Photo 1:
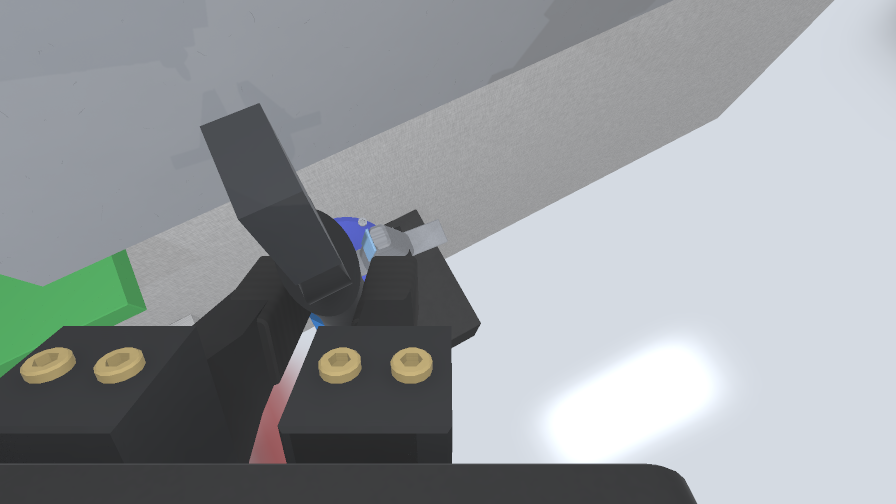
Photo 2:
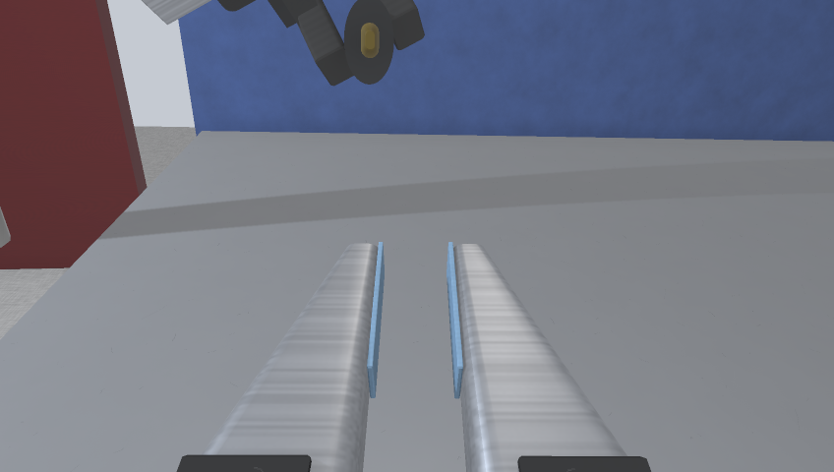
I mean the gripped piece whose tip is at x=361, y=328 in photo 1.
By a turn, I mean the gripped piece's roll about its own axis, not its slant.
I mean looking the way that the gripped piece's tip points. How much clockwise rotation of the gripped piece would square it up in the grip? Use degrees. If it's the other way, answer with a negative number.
+29
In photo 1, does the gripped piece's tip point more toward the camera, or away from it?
Away
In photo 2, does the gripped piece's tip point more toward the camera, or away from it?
Toward
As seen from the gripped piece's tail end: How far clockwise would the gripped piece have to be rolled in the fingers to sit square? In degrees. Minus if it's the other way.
+29
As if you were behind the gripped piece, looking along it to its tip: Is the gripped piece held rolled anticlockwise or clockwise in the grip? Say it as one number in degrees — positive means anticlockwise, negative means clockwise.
+29
